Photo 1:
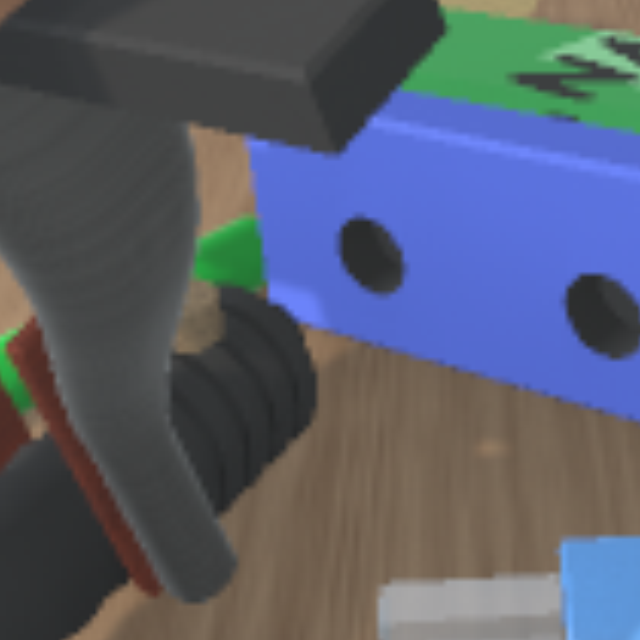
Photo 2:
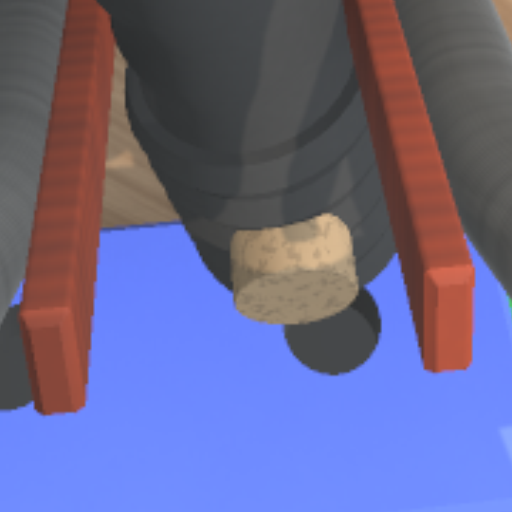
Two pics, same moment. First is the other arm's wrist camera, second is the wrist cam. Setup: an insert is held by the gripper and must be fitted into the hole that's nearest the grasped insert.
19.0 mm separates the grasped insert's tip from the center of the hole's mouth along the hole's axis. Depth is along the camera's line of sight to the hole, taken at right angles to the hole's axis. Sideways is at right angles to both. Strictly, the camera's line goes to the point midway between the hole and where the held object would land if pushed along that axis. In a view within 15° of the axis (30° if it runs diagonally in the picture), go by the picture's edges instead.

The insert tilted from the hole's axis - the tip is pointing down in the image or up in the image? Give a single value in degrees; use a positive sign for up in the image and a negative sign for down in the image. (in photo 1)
6
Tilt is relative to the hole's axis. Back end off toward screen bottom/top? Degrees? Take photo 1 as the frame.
Toward screen bottom, 6°
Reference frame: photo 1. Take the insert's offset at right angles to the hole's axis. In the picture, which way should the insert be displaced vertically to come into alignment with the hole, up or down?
Up
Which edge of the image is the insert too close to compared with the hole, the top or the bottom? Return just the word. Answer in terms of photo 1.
bottom
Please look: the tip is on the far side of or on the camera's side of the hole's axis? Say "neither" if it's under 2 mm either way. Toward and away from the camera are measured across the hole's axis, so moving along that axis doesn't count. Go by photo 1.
neither
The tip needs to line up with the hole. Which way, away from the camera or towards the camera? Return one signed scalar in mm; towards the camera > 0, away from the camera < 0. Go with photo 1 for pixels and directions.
-1
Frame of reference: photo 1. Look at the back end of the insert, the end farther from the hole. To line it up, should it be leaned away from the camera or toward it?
Away
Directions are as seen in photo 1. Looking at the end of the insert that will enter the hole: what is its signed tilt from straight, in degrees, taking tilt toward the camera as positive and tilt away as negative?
-8°
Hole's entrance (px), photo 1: [370, 256]
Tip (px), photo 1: [271, 336]
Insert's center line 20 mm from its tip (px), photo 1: [163, 434]
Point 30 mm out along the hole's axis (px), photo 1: [185, 379]
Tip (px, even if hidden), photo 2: [313, 226]
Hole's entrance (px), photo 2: [331, 322]
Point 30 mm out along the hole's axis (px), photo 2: [337, 158]
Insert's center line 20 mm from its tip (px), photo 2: [267, 103]
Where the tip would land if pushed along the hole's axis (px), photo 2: [312, 322]
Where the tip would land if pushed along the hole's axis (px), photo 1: [383, 260]
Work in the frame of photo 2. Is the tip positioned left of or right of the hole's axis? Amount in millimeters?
2 mm left
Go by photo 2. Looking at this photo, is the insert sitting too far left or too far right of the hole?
It's sitting too far left.
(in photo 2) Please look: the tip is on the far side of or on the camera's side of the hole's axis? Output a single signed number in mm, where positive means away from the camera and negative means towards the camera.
0
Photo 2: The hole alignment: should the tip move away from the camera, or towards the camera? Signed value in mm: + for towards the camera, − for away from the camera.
0
